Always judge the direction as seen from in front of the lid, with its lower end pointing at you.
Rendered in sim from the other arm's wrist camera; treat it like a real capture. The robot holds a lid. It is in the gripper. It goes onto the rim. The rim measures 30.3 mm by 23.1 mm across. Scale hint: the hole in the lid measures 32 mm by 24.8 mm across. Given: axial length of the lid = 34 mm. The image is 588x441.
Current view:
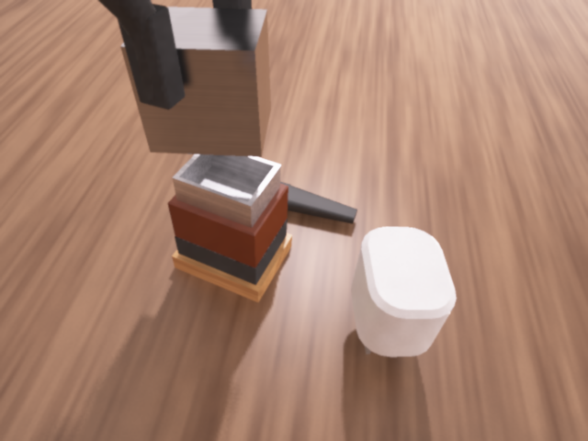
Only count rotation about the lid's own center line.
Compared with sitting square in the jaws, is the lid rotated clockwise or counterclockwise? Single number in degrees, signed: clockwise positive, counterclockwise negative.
20.0
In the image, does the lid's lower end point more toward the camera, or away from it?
Away
